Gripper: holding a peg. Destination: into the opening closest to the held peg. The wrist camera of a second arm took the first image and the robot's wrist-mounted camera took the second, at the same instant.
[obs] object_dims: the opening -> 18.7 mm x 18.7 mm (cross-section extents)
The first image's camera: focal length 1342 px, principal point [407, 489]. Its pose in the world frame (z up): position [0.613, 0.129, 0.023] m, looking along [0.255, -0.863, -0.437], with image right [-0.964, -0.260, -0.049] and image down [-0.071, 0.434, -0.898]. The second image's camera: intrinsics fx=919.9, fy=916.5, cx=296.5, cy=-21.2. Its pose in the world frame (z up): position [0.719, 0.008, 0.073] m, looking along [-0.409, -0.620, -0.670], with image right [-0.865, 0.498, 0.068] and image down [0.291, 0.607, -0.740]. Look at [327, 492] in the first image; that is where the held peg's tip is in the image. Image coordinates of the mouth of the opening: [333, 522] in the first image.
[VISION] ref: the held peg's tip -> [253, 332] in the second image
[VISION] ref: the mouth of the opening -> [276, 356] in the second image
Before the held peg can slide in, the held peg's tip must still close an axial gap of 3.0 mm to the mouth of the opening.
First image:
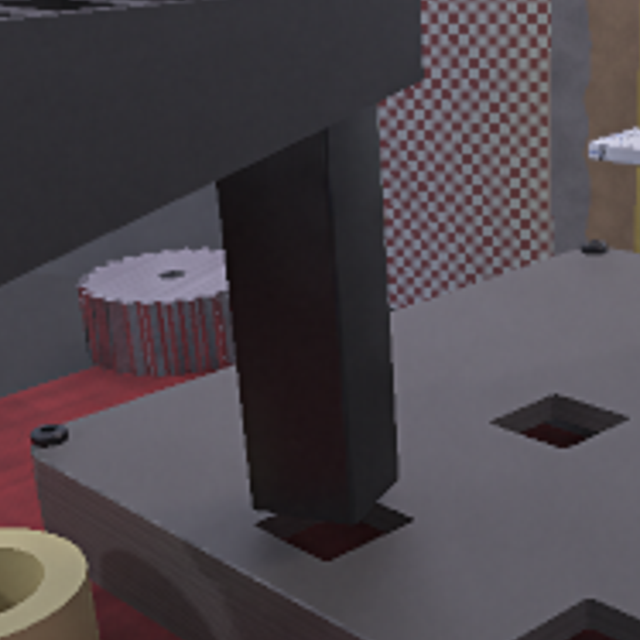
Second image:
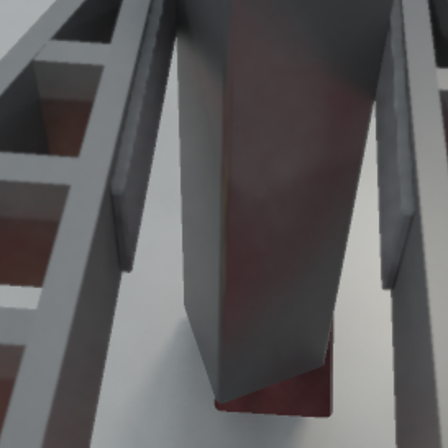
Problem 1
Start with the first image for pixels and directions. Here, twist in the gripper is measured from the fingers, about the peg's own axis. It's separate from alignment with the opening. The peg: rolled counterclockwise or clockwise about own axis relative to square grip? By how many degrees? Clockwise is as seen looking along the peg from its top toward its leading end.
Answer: counterclockwise, 24°
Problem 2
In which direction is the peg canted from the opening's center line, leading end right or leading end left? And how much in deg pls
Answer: 0°
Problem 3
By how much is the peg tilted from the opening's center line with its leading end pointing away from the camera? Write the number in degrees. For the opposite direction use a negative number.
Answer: 0
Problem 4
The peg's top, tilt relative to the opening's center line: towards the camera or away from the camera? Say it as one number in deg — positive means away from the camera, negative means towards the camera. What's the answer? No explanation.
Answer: 0
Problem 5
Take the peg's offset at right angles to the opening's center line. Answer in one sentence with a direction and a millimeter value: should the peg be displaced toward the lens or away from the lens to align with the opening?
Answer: It should be displaced 4.6 mm toward the lens.
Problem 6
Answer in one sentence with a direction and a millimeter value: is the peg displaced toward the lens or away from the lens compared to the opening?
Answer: It is displaced 4.6 mm away from the lens.
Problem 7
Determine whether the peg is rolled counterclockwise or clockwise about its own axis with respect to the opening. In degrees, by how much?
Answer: counterclockwise, 24°
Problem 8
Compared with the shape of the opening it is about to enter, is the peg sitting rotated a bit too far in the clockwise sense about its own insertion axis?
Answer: No
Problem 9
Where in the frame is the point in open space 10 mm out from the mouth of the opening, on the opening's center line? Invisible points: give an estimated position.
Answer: [329, 465]
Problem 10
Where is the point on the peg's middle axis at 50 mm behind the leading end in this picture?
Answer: [300, 181]
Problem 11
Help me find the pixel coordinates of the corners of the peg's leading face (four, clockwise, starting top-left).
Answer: [249, 509], [301, 462], [401, 476], [354, 525]
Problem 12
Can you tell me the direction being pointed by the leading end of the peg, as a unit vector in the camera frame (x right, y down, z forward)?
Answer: [0.05, 0.90, 0.44]
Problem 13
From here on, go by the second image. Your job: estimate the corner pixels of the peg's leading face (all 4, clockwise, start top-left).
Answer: [182, 301], [284, 267], [326, 364], [217, 405]
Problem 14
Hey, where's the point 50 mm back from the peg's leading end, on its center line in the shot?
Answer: [267, 142]
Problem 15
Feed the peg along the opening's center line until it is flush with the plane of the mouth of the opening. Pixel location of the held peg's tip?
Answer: [252, 341]
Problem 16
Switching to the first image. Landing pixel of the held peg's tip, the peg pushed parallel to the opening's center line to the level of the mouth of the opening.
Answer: [328, 509]
